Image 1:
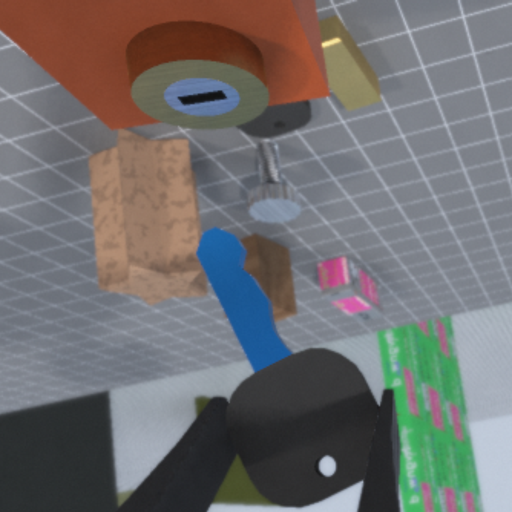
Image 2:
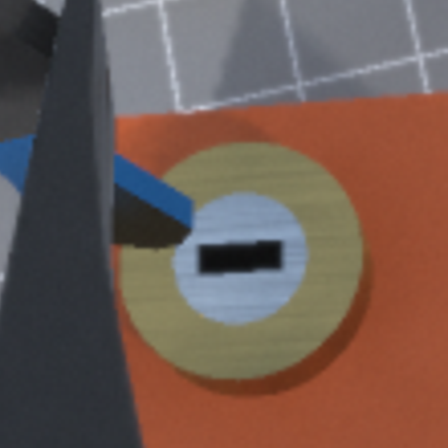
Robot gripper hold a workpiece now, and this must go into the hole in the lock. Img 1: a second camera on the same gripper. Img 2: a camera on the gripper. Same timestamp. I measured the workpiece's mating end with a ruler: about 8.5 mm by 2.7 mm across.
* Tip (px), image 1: [211, 231]
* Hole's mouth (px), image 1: [202, 97]
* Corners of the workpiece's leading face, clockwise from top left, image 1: [203, 232], [215, 226], [220, 231], [208, 236]
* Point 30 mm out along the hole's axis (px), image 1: [223, 238]
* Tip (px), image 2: [168, 233]
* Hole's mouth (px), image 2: [240, 257]
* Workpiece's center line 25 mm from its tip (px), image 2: [7, 140]
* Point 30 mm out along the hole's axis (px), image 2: [175, 160]
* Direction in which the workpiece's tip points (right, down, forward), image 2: [0.42, 0.38, 0.82]
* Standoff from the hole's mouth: 31.1 mm
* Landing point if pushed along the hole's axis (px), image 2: [237, 324]
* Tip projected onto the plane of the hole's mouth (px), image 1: [188, 78]
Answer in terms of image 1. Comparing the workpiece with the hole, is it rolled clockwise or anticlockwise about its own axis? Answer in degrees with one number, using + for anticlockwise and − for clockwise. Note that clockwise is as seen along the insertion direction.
+1
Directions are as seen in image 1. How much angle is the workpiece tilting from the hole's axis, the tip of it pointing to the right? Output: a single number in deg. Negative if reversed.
-16
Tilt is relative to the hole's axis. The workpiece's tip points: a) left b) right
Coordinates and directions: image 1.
a
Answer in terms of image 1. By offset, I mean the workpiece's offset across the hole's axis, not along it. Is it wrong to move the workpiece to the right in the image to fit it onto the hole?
No
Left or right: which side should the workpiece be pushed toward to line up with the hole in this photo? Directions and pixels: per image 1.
right
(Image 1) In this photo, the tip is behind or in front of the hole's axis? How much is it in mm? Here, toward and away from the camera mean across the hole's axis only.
In front, 7.1 mm
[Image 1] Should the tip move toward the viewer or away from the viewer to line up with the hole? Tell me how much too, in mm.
Away, 7.1 mm
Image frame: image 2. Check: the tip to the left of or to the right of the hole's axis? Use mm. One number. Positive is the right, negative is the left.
0.0
